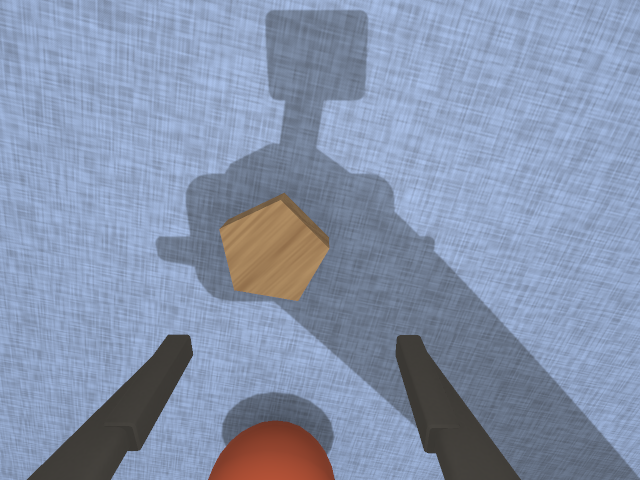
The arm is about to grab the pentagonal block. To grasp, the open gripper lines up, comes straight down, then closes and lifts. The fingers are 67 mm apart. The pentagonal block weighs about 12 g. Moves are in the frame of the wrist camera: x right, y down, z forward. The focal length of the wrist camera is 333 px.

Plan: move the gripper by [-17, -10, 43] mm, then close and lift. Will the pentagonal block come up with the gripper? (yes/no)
no

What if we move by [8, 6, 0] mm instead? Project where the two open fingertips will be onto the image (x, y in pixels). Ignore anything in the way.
[216, 363] and [419, 364]

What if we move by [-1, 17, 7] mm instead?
[197, 387] and [389, 388]

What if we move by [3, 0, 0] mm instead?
[200, 344] and [404, 345]

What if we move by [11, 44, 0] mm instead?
[226, 477] and [430, 478]

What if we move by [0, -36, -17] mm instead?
[168, 234] and [409, 234]

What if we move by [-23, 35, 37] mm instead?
[171, 397] and [323, 398]
